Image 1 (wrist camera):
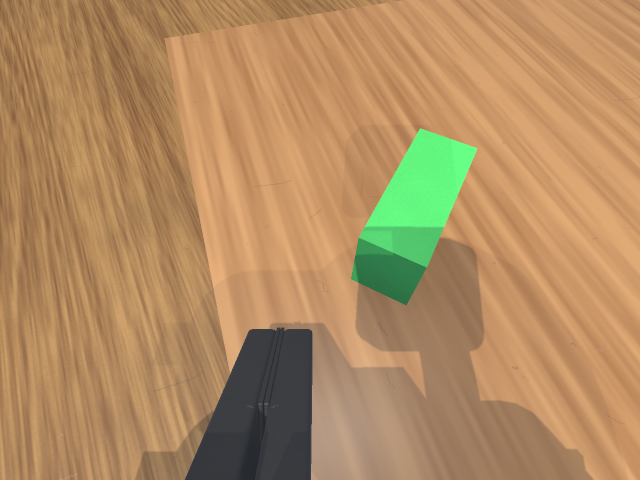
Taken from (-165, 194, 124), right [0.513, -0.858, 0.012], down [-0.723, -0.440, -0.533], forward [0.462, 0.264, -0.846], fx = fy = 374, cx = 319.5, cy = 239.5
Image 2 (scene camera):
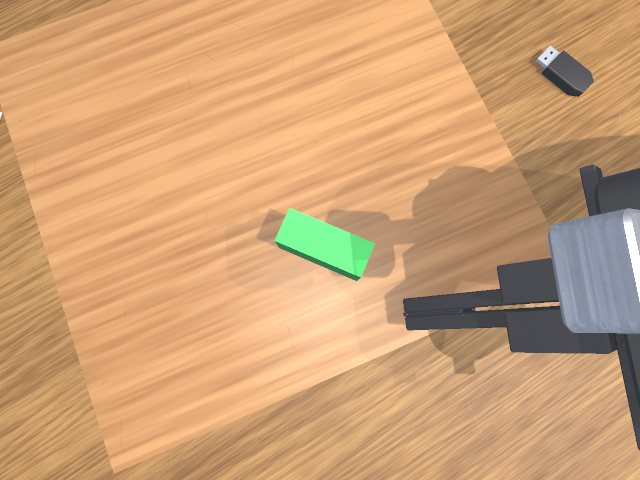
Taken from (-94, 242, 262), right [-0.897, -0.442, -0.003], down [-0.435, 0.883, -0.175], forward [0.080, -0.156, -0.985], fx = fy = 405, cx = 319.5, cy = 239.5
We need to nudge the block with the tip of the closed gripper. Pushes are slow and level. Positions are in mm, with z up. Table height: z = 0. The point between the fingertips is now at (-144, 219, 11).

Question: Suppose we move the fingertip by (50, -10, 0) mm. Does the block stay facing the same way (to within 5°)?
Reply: Yes

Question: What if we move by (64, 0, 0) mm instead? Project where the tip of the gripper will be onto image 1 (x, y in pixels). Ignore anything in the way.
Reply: (376, 206)

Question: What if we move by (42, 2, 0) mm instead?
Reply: (343, 244)

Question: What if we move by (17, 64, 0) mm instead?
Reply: (161, 220)

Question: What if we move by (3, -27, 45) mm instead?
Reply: (393, 348)
